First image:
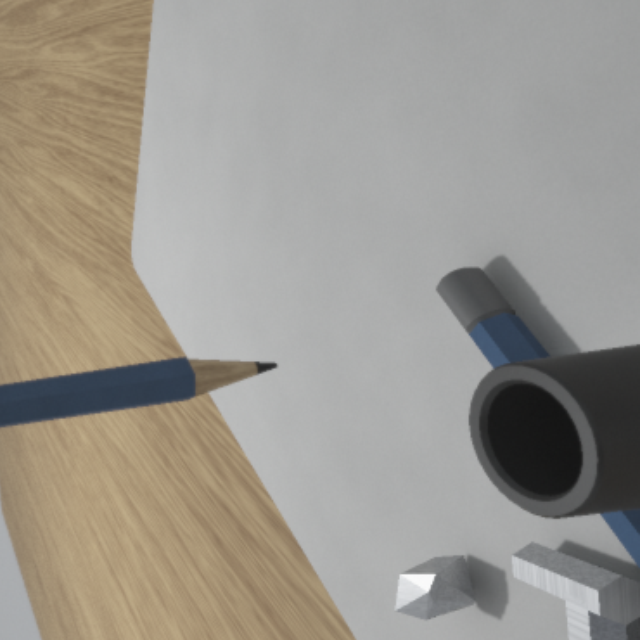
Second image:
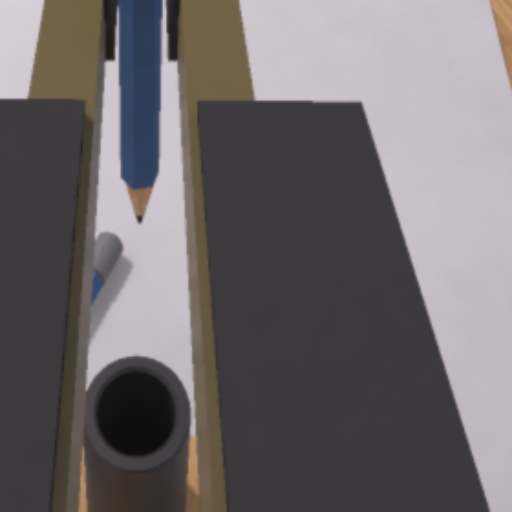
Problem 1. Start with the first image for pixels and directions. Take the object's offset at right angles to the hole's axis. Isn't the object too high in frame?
Yes
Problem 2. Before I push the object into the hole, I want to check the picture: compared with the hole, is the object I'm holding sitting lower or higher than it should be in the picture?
higher
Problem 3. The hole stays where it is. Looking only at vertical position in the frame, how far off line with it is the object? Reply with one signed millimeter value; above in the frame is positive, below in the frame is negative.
+16.4 mm
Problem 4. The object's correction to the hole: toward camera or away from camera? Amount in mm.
Toward camera, 21.8 mm.
